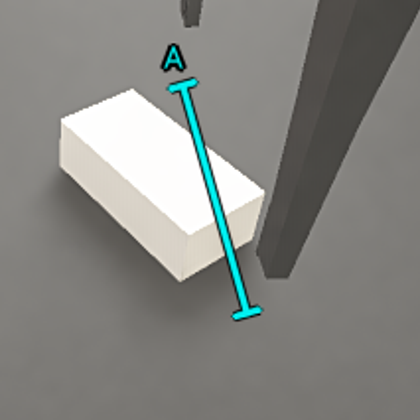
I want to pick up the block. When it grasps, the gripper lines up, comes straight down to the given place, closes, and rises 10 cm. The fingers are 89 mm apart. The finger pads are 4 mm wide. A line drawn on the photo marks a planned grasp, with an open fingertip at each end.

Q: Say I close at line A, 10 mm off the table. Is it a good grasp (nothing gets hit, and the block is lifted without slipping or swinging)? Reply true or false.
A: false
